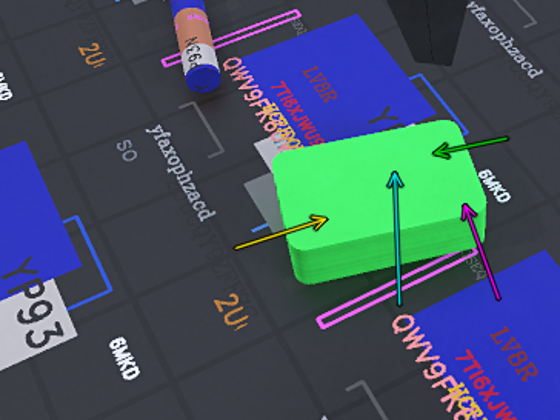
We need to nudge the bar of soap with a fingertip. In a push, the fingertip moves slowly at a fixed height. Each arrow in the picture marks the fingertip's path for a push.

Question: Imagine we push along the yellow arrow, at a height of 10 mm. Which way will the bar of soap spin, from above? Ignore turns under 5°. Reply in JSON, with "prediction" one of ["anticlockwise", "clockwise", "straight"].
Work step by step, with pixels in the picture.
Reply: The push goes from [235, 248] to [325, 219].
In the picture, it goes mostly right.
The center of mass is at [378, 199].
The push's line passes through the center of mass.
Pushing right, through the center of mass, slides it with almost no turn.
Answer: {"prediction": "straight"}
